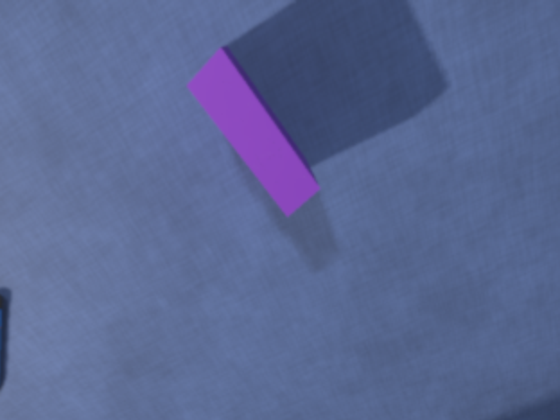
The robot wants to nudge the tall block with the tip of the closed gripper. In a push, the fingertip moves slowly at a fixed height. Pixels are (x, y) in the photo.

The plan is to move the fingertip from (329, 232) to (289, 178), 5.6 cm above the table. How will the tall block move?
It slides along with almost no turn.
